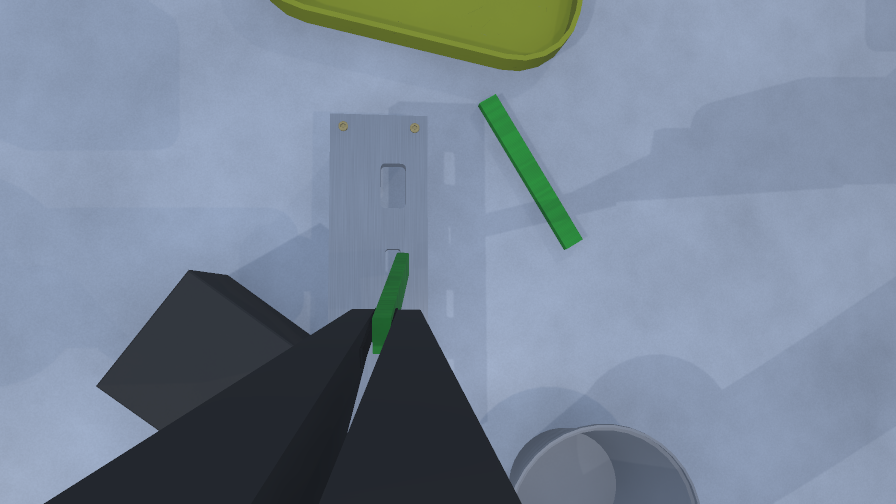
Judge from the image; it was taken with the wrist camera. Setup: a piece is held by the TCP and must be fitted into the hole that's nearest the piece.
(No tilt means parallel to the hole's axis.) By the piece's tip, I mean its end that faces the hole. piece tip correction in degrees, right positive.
-5
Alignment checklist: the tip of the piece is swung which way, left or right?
right
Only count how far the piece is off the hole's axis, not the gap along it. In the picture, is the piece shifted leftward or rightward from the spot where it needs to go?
It's shifted rightward.
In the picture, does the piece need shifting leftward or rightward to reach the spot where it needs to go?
It needs shifting leftward.
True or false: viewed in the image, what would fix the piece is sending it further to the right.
False
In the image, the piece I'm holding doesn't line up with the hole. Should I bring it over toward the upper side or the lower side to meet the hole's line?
upper
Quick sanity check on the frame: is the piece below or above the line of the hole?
Below
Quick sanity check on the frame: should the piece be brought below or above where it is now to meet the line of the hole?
Above
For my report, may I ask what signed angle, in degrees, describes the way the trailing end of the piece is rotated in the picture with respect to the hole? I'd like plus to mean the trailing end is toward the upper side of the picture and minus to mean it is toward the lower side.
-16°
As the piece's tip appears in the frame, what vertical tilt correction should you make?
Tip tilted down
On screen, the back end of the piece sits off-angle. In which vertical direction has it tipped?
Down
